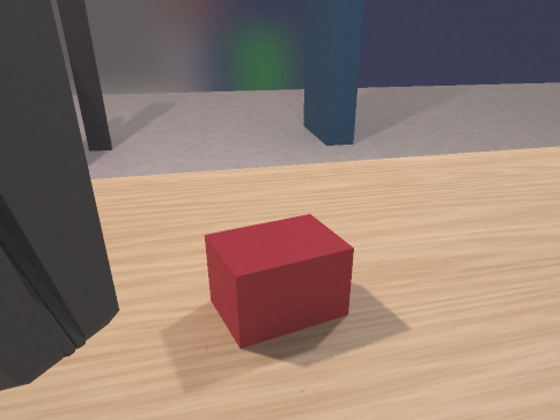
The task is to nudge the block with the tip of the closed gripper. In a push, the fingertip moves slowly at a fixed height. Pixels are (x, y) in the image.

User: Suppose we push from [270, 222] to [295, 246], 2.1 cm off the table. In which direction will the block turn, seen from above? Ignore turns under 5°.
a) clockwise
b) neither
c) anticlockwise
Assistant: a
